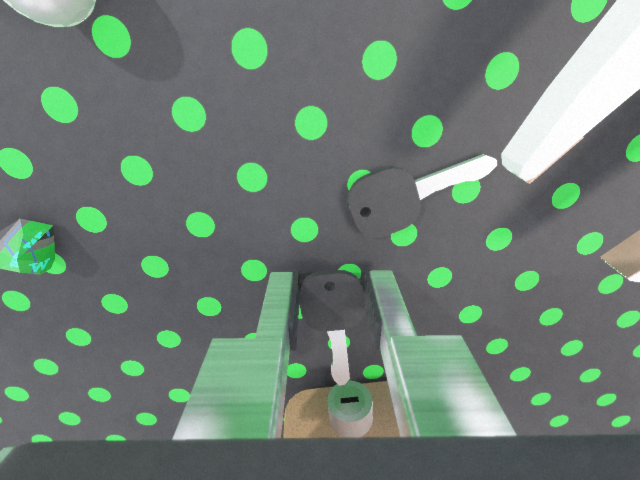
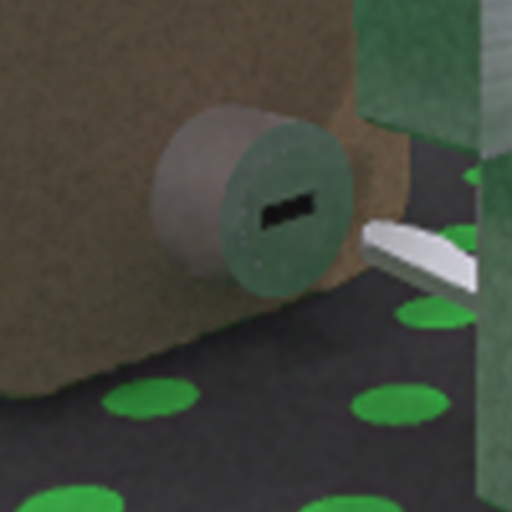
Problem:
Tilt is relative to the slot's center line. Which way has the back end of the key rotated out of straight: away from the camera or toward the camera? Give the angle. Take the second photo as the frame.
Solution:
Away from the camera, 4°

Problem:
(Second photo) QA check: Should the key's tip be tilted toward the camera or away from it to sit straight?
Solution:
The tip should be tilted 4° away from the camera.

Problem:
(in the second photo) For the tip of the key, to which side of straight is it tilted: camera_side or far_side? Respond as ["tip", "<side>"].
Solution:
["tip", "camera_side"]

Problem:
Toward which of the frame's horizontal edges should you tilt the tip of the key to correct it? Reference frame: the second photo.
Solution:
Toward the bottom edge

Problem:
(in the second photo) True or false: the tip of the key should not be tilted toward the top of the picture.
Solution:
True

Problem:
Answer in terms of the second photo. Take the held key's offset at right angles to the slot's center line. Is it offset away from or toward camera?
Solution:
Away
